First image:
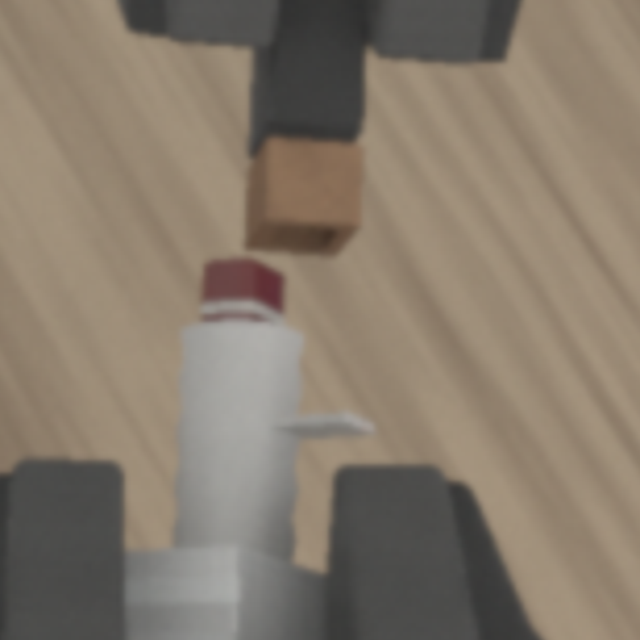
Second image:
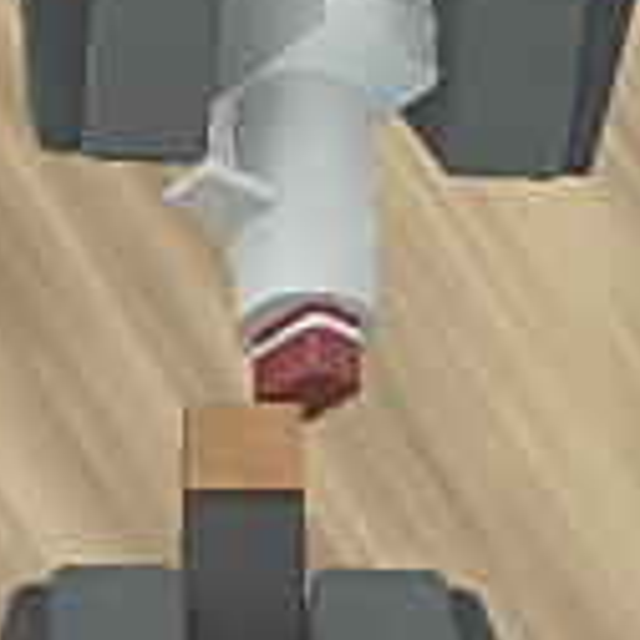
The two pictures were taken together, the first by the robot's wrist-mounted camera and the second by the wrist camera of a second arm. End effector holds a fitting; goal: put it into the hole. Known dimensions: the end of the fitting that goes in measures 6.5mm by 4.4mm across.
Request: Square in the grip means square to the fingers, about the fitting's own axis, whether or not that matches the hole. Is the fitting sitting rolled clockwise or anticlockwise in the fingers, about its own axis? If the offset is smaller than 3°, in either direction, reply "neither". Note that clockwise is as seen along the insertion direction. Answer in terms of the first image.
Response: Anticlockwise

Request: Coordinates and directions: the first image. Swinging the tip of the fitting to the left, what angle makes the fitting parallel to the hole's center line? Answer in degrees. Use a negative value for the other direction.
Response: 0

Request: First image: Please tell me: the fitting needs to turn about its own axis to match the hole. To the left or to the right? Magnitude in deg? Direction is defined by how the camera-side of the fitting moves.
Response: Right, 37°

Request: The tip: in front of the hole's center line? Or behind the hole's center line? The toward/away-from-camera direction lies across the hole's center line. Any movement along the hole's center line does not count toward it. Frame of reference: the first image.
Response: In front
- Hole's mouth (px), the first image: (301, 238)
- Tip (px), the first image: (244, 268)
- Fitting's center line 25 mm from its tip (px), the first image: (231, 608)
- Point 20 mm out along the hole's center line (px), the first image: (291, 506)
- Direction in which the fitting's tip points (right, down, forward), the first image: [0.05, -0.99, 0.15]
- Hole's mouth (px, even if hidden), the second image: (240, 440)
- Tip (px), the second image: (308, 398)
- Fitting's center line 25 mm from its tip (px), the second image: (300, 70)
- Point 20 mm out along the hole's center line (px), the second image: (236, 172)
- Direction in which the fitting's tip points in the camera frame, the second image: [-0.02, 0.89, -0.45]
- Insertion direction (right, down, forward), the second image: [-0.02, 0.89, -0.45]
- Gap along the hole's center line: 2.8 mm
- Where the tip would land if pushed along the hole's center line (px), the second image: (309, 436)
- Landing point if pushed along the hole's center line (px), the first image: (246, 232)

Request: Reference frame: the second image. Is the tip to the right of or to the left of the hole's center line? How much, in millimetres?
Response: Right, 4.2 mm

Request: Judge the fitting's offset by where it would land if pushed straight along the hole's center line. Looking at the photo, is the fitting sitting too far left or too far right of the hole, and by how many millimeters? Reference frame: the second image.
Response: Too far right, 4.2 mm
